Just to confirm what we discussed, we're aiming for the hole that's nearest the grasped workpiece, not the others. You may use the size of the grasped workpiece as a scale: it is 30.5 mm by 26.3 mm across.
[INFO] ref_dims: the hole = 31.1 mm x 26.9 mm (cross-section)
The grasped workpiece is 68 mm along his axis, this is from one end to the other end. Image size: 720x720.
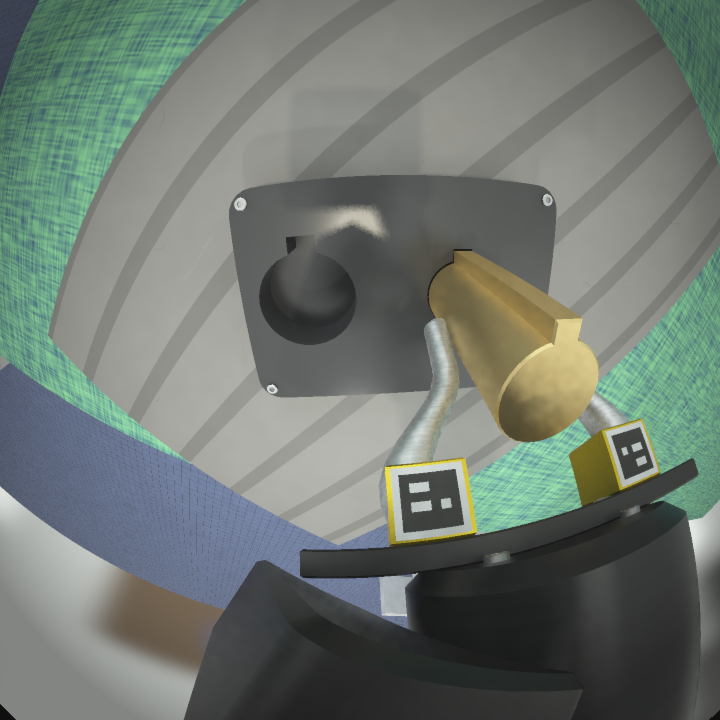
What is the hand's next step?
It's lined up and straight, so push it straight in.
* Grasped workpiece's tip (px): (461, 294)
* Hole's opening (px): (460, 293)
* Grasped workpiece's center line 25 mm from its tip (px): (484, 318)
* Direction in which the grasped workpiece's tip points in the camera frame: [-0.02, -0.46, 0.89]

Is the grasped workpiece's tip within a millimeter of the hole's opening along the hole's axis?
Yes
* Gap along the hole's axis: 0.1 mm
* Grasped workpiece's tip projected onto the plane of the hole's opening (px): (461, 294)
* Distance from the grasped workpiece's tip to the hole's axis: 0.3 mm
